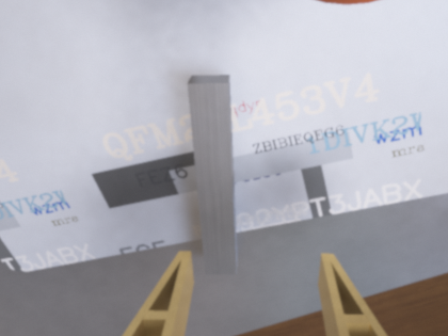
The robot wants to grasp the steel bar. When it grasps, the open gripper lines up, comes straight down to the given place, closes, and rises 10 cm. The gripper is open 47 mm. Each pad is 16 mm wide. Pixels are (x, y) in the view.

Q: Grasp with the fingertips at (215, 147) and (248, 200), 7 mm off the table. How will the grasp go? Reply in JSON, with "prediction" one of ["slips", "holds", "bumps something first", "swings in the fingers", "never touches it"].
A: {"prediction": "bumps something first"}
